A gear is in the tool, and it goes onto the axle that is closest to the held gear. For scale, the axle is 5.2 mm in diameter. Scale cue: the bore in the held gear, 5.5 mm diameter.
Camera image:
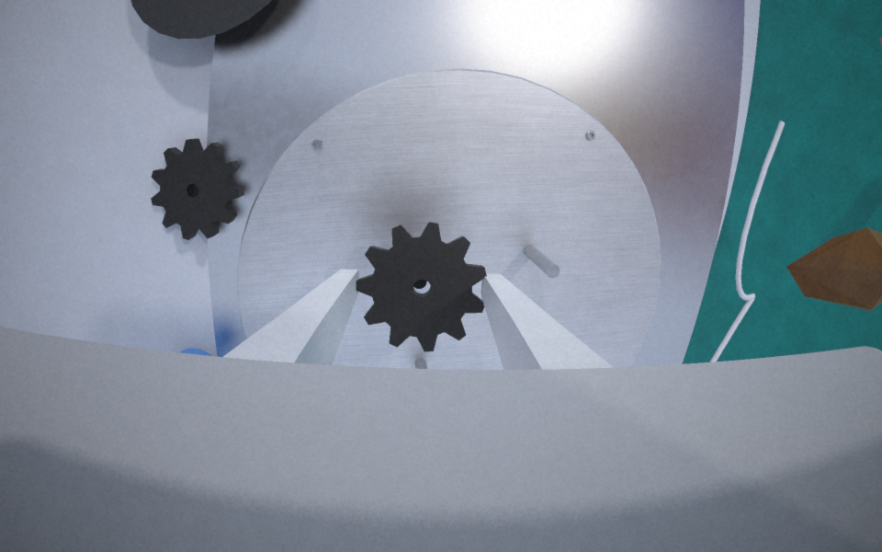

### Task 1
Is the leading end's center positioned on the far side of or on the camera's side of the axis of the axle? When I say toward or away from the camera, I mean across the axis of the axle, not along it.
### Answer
Camera's side
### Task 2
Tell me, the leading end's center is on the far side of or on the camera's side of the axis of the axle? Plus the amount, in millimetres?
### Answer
1.3 mm to the camera's side
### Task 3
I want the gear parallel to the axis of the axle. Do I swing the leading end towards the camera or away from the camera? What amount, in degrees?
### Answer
13 degrees towards
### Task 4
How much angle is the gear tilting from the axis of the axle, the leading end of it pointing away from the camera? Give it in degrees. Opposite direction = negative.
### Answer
13
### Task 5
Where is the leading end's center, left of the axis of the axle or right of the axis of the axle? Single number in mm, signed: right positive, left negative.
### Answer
0.6
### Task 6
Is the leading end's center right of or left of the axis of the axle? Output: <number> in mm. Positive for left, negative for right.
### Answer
-0.6
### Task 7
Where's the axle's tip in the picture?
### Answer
(419, 281)
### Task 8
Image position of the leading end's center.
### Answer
(421, 285)
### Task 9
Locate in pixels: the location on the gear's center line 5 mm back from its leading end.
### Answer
(421, 287)
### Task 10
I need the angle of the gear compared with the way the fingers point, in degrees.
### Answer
9
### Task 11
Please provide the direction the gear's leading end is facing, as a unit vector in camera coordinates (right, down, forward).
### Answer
[-0.04, -0.12, 0.99]
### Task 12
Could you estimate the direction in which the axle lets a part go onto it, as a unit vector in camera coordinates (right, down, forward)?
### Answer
[-0.12, -0.32, 0.94]
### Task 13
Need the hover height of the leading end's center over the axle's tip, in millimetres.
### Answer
7.2
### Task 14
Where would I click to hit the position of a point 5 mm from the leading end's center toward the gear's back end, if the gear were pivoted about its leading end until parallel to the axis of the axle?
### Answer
(423, 290)
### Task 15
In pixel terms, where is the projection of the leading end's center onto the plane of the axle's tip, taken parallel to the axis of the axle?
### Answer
(420, 277)
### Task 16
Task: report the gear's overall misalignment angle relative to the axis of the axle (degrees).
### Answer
13
